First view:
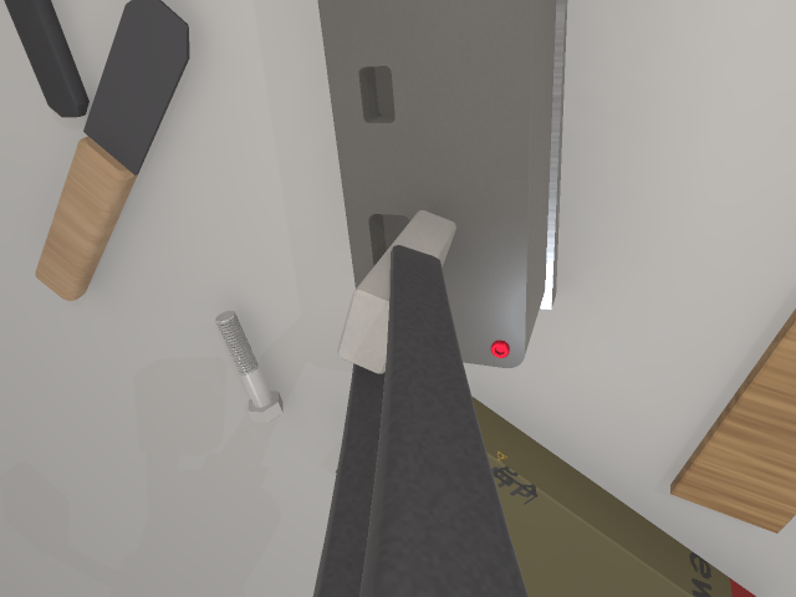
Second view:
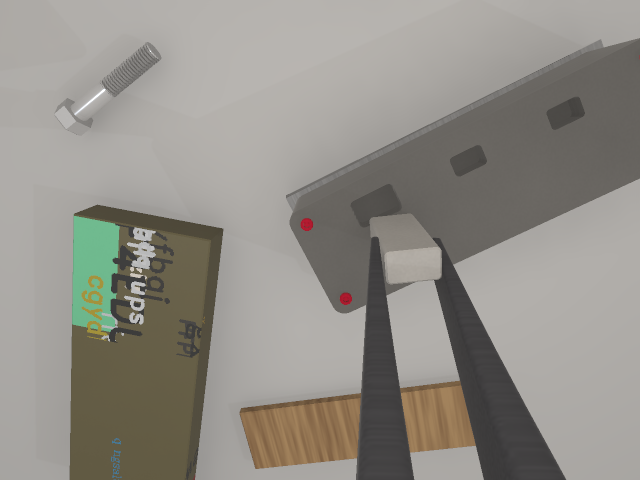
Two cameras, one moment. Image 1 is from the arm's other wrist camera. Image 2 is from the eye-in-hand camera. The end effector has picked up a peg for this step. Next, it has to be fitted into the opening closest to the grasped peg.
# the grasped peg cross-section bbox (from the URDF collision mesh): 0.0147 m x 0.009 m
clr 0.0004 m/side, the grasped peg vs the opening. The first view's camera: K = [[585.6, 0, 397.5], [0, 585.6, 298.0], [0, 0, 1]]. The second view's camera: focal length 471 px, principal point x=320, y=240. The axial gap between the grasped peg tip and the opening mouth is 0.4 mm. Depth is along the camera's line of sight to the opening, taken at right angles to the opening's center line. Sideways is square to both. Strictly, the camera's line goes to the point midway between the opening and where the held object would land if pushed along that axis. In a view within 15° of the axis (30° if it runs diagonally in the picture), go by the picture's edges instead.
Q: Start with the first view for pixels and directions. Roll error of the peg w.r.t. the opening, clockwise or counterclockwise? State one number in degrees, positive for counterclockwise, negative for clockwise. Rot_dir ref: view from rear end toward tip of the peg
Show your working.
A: Across its tip, its midline runs from x=412, y=237 to x=445, y=251
Matched to the opening, that would run from x=411, y=243 to x=446, y=245
So it's rolled about 21° clockwise
Answer: -21

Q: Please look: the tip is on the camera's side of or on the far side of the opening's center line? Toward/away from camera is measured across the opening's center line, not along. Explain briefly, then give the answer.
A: Tip at x=428, y=244, opening at x=391, y=247
Gap along the axis ≈ 0.4 mm
Pushed straight in, it lands at x=429, y=243
Its miss has a component of 27.1 px towards the camera
Scale that way ≈ 3.89 px/mm
Offset = 27.1 / 3.89 = 7.0 mm
Answer: camera's side

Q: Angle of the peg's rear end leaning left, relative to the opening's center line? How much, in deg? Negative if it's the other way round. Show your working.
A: Tip at x=428, y=244
30 mm back along its center line: x=384, y=311
If it were straight, that would be at x=377, y=310
The difference has a component of 5.5 px right
At about 5.66 px/mm, that's 5.5 / 5.66 = 1.0 mm
Its rear end leans asin(1.0 / 30) = 2° that way, so its tip points left
Answer: -2

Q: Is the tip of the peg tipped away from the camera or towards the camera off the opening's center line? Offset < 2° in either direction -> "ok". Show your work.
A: If it were straight, the peg would be seen about 29° from end-on
It's seen about 28° from end-on
Its rear end leans 29 - 28 = 1° towards the camera, so its tip points away from the camera
Answer: ok

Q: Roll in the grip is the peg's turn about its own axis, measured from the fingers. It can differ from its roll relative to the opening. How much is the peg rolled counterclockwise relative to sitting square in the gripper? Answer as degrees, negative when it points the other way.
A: 7
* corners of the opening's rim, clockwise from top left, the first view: x=367, y=213, x=409, y=215, x=414, y=279, x=374, y=276
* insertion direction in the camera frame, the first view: [0.35, -0.46, 0.82]
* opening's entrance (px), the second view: x=376, y=206
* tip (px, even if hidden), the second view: x=391, y=228
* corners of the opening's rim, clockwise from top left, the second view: x=348, y=203, x=391, y=182, x=403, y=208, x=361, y=229
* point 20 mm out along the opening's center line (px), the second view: x=383, y=218
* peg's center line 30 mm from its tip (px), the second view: x=408, y=256
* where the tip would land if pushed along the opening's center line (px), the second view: x=391, y=227

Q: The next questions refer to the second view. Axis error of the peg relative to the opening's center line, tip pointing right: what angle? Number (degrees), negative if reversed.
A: -1
